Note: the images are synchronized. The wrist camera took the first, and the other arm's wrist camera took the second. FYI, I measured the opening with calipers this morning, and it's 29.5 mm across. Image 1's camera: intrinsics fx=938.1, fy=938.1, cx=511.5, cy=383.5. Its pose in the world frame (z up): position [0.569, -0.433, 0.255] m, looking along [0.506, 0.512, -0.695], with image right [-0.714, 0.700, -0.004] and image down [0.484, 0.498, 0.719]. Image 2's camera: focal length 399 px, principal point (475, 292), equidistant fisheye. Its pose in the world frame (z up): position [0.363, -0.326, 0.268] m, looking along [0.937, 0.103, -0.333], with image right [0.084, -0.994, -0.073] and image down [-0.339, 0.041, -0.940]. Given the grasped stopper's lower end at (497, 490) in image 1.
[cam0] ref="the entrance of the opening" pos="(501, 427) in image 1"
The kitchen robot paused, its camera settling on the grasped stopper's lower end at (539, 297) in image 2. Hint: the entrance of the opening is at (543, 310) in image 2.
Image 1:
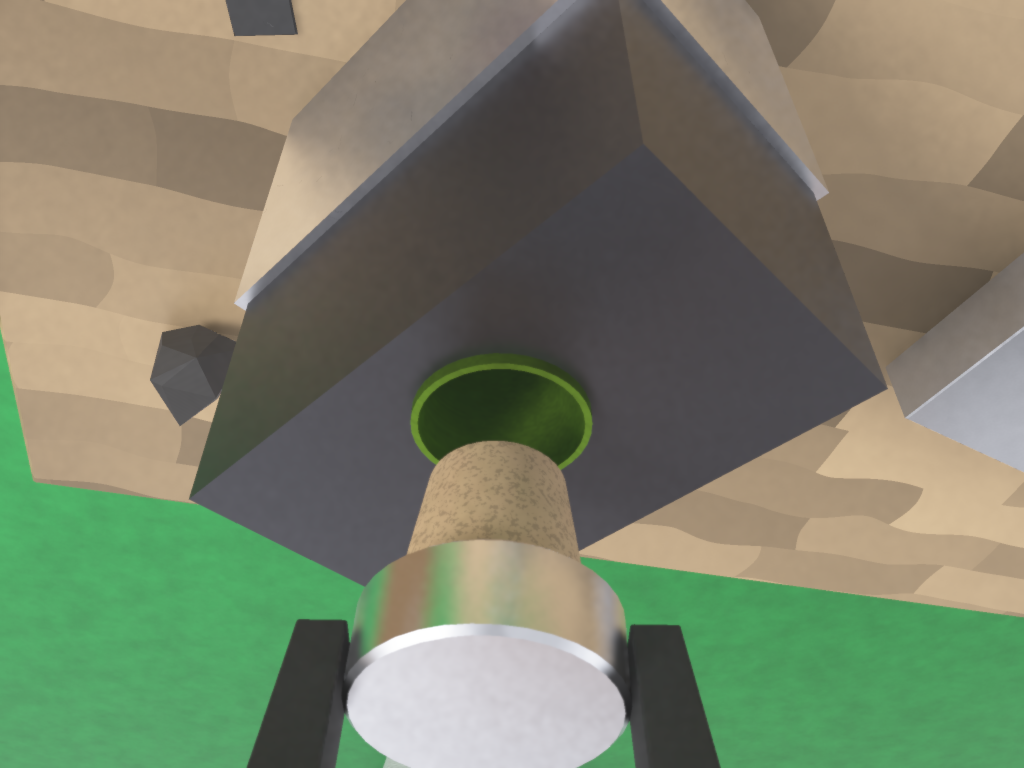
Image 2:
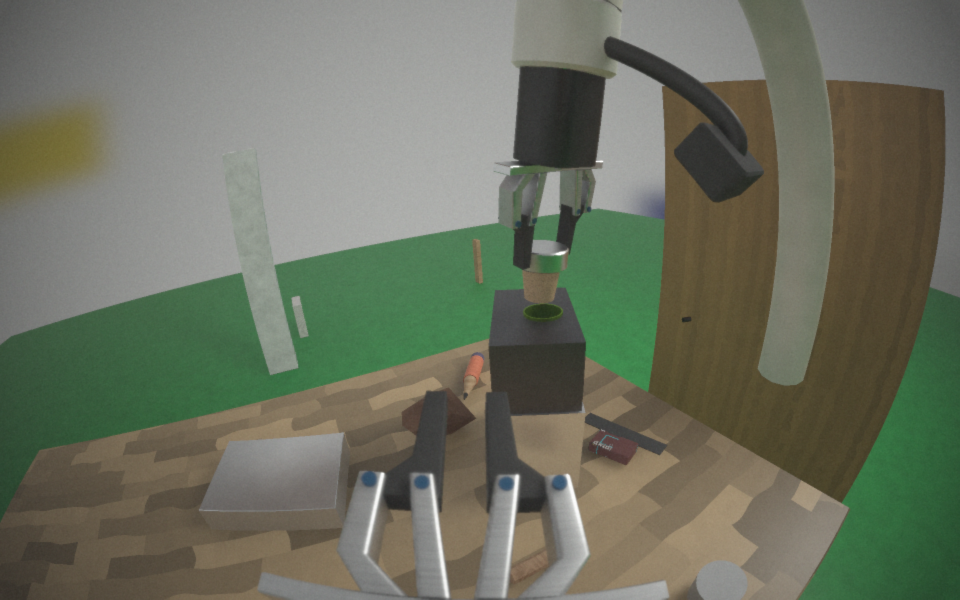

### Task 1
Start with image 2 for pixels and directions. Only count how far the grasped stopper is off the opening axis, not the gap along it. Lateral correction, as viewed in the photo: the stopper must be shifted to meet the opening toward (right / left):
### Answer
Right
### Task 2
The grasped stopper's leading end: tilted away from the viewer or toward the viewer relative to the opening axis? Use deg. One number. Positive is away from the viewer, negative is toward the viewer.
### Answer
2
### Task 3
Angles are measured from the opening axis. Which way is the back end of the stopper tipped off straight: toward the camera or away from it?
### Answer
The back end is tipped toward the camera.
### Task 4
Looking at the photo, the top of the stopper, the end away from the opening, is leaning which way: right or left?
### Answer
right
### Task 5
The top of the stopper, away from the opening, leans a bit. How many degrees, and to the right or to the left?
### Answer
5° to the right
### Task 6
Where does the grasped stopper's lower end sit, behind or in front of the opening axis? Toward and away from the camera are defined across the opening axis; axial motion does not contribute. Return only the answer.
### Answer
Behind
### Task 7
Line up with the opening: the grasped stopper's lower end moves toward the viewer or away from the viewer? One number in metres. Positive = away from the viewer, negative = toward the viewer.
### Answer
-0.0033
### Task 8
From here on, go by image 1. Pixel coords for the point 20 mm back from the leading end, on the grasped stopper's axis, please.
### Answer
(492, 584)
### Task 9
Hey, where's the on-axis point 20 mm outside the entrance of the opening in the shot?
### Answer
(499, 520)
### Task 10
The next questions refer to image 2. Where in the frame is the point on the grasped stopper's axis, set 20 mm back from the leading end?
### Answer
(540, 273)
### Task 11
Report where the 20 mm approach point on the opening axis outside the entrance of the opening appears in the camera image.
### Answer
(542, 287)
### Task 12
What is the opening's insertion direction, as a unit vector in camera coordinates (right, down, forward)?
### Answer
[0.07, 0.94, 0.33]
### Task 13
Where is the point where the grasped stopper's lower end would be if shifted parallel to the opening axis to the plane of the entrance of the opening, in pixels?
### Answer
(539, 309)
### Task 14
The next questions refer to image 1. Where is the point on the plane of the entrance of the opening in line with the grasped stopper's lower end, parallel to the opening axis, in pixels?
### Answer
(498, 443)
